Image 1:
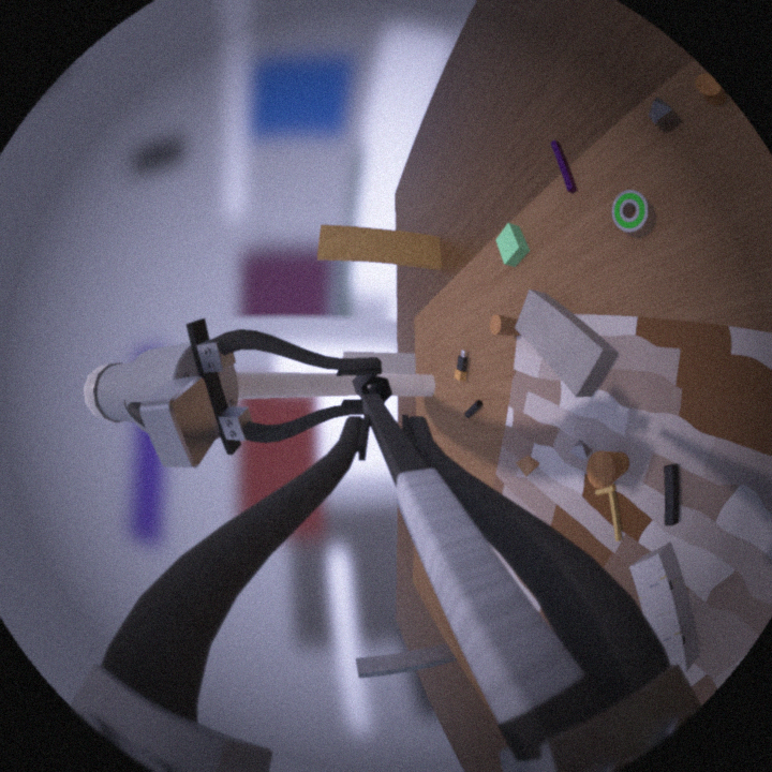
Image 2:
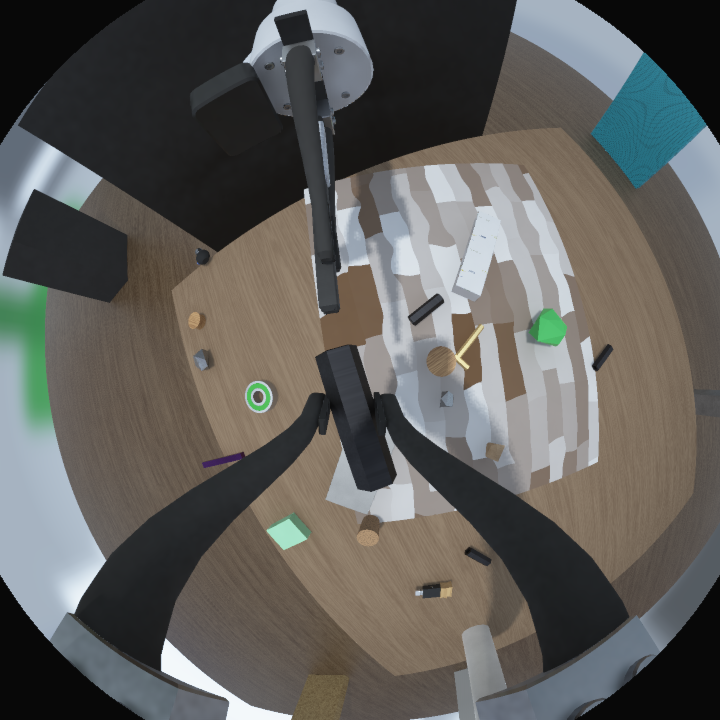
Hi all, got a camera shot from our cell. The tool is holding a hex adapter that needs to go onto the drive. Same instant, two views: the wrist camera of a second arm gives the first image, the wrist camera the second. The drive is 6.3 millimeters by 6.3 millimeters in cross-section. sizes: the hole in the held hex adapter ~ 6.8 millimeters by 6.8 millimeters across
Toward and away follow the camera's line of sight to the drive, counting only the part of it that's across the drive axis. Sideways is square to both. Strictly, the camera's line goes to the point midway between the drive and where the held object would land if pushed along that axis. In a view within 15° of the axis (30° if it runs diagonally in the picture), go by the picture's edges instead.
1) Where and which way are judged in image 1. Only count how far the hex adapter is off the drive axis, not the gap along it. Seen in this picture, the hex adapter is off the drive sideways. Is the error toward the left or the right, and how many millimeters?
Toward the right, 4.4 mm
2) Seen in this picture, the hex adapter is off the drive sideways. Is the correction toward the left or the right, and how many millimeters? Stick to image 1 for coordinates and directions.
Toward the left, 4.4 mm
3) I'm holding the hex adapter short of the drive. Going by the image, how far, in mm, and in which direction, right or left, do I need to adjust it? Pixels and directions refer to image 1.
4.4 mm, left
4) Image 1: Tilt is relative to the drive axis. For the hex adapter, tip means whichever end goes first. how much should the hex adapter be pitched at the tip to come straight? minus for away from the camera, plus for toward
-9°
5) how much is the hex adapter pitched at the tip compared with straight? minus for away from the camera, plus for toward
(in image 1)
+9°
